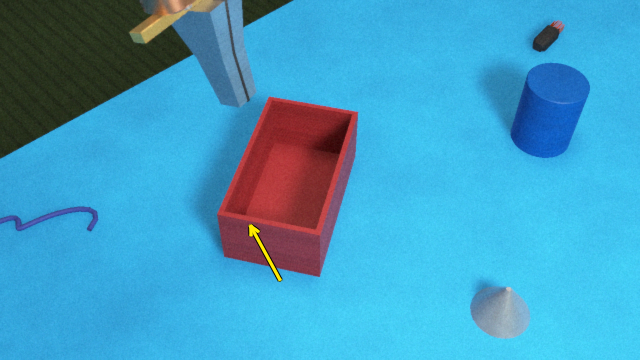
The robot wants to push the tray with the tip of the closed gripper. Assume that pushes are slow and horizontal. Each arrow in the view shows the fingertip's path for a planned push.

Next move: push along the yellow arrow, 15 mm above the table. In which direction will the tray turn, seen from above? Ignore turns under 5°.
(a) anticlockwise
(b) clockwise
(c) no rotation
b
